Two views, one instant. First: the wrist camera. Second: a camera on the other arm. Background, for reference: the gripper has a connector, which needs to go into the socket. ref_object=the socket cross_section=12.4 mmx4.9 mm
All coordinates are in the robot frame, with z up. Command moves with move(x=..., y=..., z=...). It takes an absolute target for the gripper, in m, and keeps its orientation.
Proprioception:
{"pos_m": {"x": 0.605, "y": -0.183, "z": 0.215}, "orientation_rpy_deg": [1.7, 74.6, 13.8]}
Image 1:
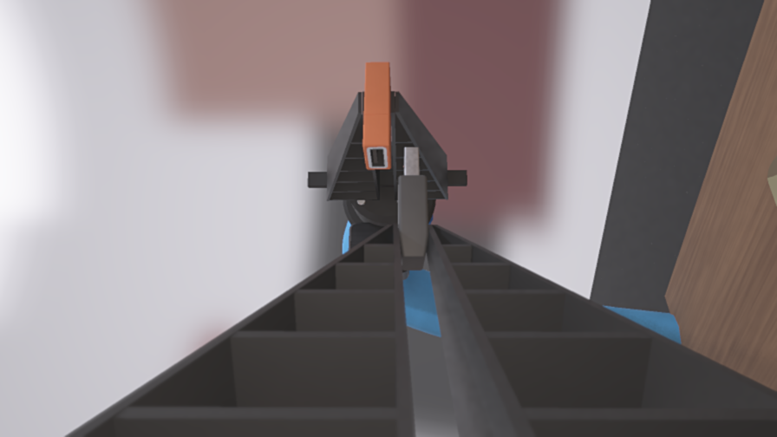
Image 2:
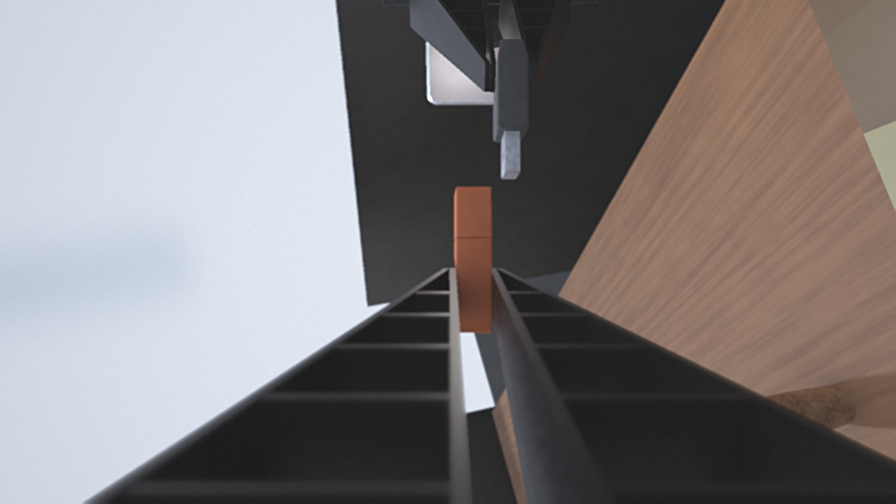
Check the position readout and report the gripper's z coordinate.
0.215

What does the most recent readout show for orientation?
[1.7, 74.6, 13.8]

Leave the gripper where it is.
move(x=0.605, y=-0.183, z=0.215)
